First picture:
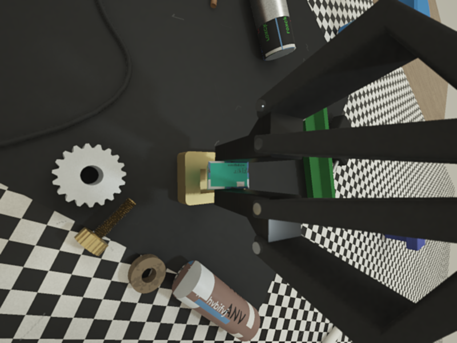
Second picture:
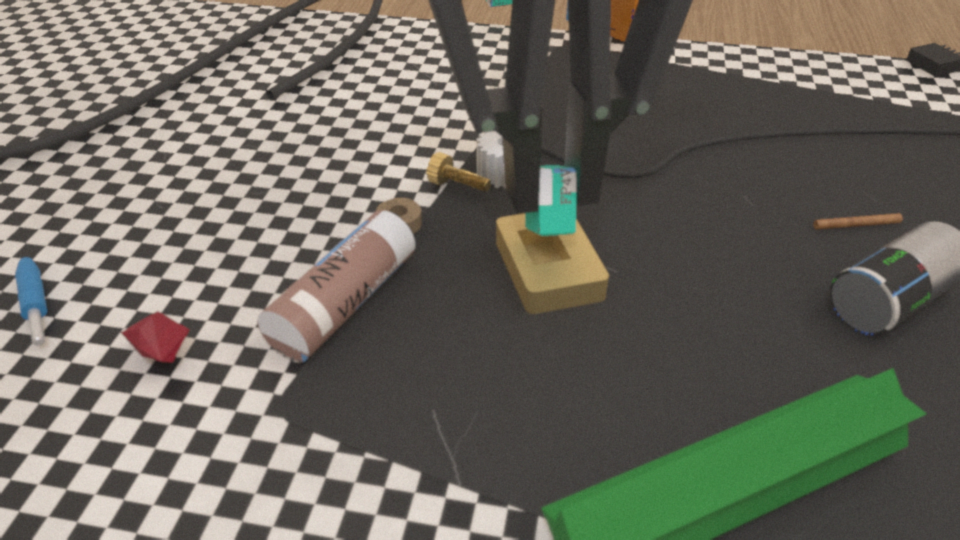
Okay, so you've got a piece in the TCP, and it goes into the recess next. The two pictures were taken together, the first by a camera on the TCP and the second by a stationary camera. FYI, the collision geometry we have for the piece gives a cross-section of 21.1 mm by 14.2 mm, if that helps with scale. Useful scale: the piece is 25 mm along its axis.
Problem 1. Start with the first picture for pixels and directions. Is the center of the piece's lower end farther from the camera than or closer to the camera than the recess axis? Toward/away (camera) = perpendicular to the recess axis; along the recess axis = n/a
farther

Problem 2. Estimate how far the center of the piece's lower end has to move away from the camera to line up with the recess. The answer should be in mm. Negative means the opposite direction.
-1.5

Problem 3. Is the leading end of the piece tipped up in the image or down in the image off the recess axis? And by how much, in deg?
down, 4°

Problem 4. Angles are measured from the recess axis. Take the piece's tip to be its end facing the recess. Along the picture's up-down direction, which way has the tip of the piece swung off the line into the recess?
Downward

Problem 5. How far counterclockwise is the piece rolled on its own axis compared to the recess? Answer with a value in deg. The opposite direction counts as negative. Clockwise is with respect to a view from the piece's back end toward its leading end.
-2

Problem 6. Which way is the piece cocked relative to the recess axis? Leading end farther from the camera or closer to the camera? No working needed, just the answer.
farther

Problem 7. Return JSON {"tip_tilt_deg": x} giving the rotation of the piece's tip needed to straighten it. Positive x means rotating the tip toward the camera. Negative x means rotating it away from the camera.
{"tip_tilt_deg": 30}
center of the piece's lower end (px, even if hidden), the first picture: (223, 178)
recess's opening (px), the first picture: (215, 180)
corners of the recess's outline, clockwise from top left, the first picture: (200, 168), (228, 168), (229, 191), (200, 193)
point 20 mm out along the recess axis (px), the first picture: (234, 181)
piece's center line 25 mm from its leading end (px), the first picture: (229, 174)
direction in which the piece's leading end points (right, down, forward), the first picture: [-0.12, 0.10, 0.99]
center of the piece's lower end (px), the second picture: (549, 231)
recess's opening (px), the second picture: (543, 244)
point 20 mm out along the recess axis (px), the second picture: (546, 203)
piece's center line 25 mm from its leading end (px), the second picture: (549, 167)
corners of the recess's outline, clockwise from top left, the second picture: (516, 230), (552, 224), (571, 258), (533, 265)
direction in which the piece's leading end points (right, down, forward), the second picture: [0.02, 0.98, 0.19]
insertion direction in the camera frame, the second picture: [0.00, 0.75, 0.66]
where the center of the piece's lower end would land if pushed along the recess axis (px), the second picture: (548, 246)
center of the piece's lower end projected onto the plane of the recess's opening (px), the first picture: (217, 178)
